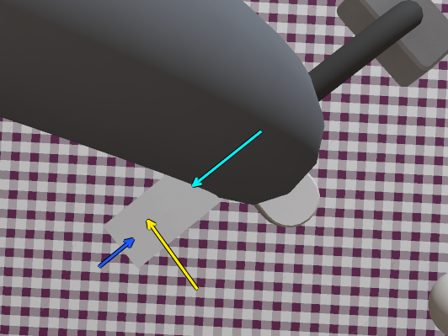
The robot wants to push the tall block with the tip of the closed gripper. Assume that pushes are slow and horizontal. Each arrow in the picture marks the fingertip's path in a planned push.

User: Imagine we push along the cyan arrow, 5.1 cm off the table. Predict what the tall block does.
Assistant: It slides along with almost no turn.
